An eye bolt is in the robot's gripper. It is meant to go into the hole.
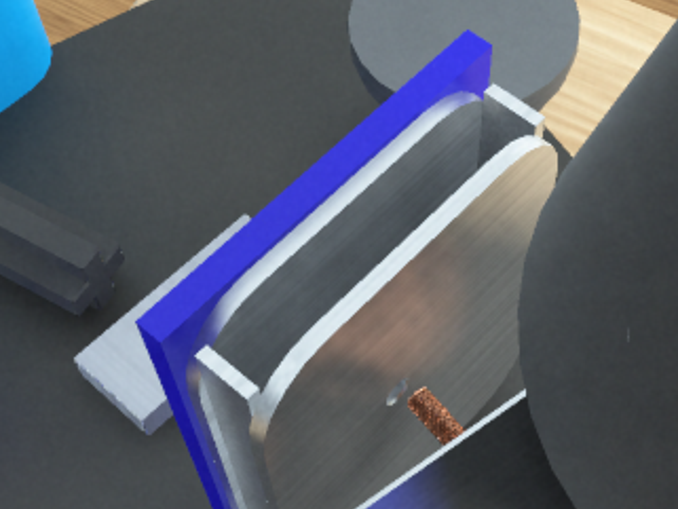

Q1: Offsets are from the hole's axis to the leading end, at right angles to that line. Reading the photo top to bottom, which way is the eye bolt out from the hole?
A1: Toward the top
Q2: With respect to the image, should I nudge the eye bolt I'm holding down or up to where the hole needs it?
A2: down
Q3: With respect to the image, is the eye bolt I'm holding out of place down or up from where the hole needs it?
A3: up
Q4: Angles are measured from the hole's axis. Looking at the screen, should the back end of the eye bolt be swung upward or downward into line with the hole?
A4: upward
